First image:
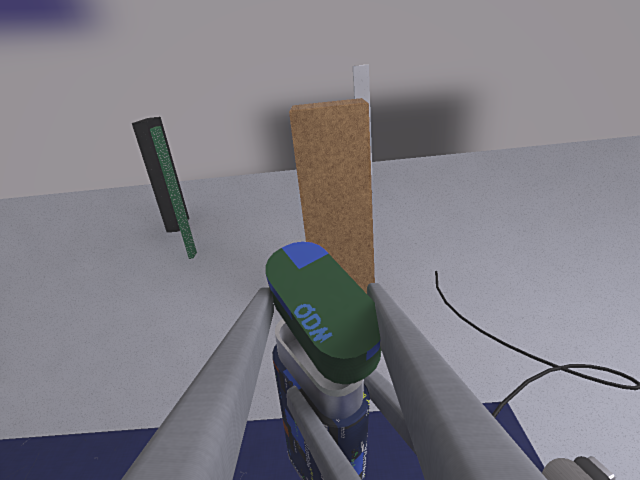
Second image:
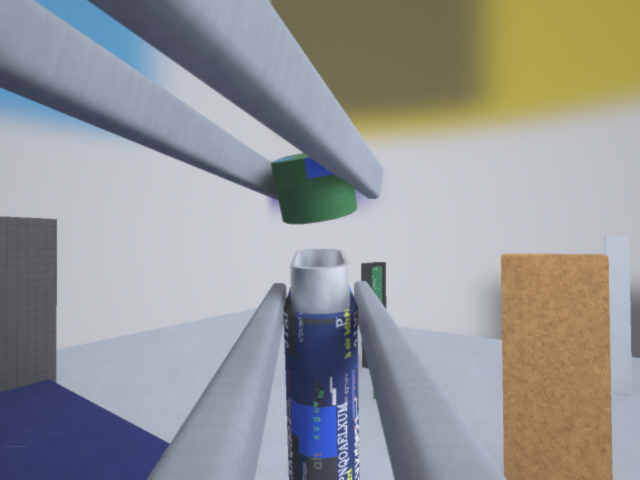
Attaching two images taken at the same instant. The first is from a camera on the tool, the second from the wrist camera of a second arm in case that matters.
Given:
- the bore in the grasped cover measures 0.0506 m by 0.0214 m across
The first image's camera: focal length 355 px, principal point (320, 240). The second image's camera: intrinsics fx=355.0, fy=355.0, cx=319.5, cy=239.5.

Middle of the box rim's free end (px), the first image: (316, 349)
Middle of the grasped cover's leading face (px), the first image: (323, 321)
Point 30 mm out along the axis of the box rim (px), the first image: (313, 297)
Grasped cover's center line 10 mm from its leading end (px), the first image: (321, 306)
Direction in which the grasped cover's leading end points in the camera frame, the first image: [0.06, 0.70, 0.71]
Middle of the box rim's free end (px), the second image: (319, 256)
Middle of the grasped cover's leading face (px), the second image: (321, 205)
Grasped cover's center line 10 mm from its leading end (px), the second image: (316, 179)
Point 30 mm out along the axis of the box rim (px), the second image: (317, 180)
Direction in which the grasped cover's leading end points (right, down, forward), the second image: [0.17, 0.95, 0.27]
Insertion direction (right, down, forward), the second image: [0.02, 0.99, 0.11]
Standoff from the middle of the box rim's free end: 20.2 mm
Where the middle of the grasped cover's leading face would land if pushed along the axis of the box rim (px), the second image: (322, 258)
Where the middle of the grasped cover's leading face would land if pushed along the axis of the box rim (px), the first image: (324, 355)
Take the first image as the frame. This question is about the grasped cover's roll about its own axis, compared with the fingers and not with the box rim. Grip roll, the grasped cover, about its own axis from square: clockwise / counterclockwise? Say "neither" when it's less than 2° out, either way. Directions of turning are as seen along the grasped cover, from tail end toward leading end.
Counterclockwise
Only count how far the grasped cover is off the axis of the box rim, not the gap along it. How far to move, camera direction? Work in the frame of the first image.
3.3 mm away from the camera.
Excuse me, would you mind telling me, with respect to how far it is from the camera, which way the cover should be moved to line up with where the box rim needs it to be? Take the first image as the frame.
Farther from the camera
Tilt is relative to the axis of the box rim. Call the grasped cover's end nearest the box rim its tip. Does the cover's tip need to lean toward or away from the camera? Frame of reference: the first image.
It needs to lean toward the camera.
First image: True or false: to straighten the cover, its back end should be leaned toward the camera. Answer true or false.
false
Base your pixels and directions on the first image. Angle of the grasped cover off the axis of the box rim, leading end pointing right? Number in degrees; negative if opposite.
+2.0
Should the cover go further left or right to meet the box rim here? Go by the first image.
left
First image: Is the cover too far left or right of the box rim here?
right
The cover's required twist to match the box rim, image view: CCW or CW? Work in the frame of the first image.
CCW
